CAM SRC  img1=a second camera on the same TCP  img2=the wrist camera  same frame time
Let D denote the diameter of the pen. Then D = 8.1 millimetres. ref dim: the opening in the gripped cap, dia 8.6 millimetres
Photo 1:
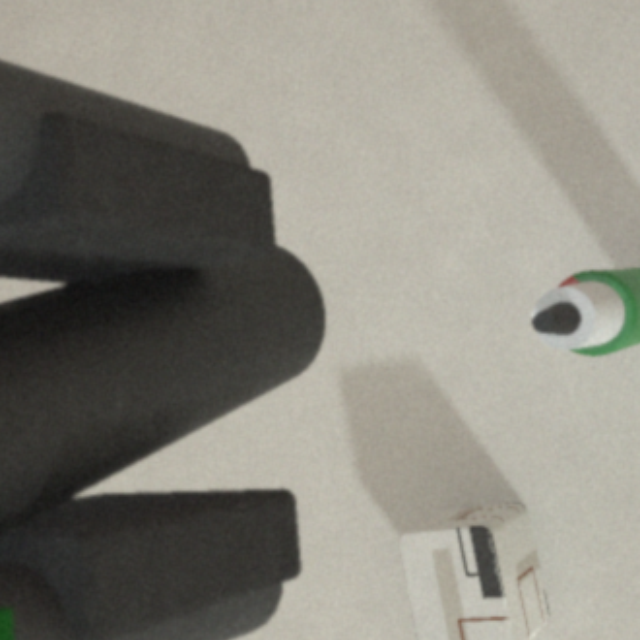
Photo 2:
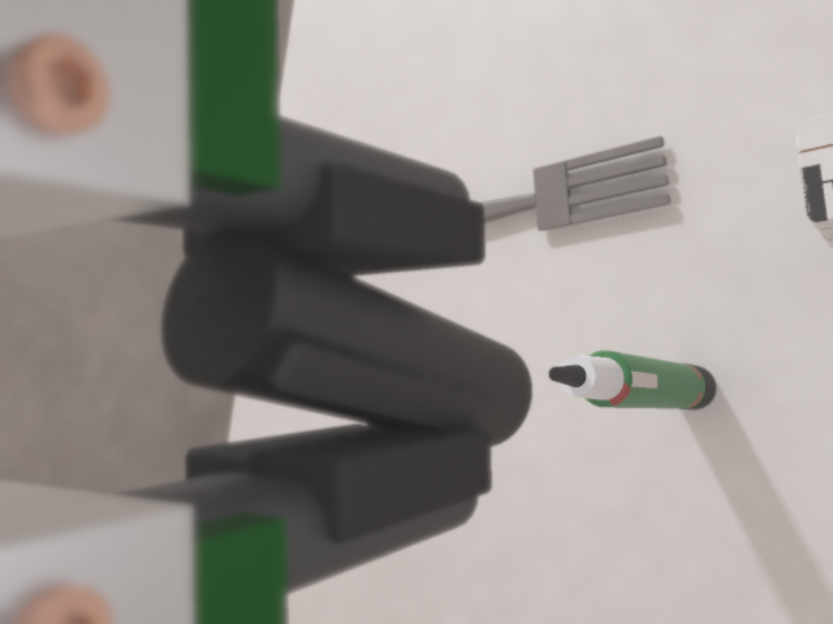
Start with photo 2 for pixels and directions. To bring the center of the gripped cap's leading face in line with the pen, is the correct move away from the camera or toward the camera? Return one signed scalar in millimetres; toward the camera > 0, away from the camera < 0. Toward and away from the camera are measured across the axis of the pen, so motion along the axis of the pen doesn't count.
-11.2
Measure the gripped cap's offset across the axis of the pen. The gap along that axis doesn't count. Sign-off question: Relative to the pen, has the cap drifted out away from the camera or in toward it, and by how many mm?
In toward the camera, 11.2 mm
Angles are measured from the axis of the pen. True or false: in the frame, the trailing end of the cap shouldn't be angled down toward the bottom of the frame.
False
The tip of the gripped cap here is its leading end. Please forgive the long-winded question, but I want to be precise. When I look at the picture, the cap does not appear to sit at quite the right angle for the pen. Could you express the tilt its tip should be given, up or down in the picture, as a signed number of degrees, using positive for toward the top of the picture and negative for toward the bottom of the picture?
+8°
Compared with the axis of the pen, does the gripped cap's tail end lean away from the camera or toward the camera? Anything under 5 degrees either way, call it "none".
none
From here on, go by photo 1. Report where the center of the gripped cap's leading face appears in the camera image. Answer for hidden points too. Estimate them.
[259, 313]
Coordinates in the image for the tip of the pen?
[542, 322]
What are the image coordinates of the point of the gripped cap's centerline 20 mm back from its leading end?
[123, 367]
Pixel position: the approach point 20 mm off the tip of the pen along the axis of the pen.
[483, 333]
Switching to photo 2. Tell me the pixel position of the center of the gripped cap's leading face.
[485, 394]
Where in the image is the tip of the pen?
[554, 374]
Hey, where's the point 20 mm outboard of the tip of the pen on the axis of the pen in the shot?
[497, 368]
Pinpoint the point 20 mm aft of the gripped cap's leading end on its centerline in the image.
[380, 359]
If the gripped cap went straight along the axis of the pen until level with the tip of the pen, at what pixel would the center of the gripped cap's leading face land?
[618, 399]
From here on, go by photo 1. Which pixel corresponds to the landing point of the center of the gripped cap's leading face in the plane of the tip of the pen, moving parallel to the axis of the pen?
[443, 296]
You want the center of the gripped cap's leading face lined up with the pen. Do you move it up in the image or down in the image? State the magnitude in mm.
Down, 4.3 mm
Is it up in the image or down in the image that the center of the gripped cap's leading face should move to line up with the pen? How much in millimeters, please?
Down, 4.3 mm
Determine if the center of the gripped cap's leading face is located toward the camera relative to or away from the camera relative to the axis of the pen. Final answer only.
Away
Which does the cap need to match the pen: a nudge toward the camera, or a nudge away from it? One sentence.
It needs a nudge toward the camera.
